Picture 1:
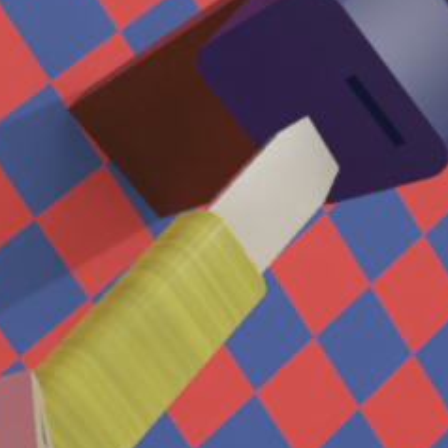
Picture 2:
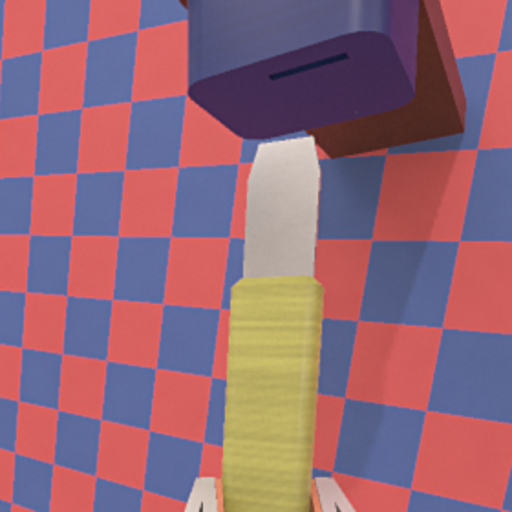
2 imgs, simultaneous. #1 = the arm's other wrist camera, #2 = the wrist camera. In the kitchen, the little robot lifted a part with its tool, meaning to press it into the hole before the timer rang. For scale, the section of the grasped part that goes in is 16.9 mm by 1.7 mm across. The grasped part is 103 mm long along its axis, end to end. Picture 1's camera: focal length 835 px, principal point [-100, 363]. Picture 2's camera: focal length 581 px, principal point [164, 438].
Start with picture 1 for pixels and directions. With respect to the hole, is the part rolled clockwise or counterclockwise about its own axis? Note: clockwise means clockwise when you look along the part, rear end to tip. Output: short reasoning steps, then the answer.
Across its tip, its midline runs from [305, 116] to [337, 168]
Matched to the hole, that would run from [303, 117] to [339, 167]
So it's rolled about 6° clockwise
=> Clockwise

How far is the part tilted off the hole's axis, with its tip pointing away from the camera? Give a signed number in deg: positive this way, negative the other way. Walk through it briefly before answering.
If it were straight, the part would be seen about 50° from end-on
It's seen about 48° from end-on
Its rear end leans 50 - 48 = 2° towards the camera, so its tip points away from the camera
=> 2

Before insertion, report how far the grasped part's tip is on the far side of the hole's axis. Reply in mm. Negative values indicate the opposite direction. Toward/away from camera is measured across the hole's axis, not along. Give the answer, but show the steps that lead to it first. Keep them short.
Picture 1: tip at [321, 142], hole at [375, 111]
Picture 2: tip at [286, 140], hole at [307, 67]
Let g be the gap along the axis, d the offset away from picture 1's camera, and s the offset to the right in picture 1
s ≈ -4.0 mm
In picture 1 it looks 9.5 mm out along the axis: 0.74 g + 0.68 d + 0.01 s = 9.5
In picture 2 it looks -4.4 mm across the axis (right is positive): 0.69 d + 0.73 s = -4.4
Solving: g = 14.9 mm, d = -2.1 mm
=> -2.1
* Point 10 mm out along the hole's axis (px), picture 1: [347, 144]
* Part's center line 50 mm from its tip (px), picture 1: [166, 315]
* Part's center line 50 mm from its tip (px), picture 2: [273, 358]
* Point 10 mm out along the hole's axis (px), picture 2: [306, 114]
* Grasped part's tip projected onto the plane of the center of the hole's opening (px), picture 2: [287, 72]
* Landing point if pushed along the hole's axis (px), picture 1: [364, 93]

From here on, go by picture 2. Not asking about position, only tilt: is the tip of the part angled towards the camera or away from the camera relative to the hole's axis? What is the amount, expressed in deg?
Away, 1°
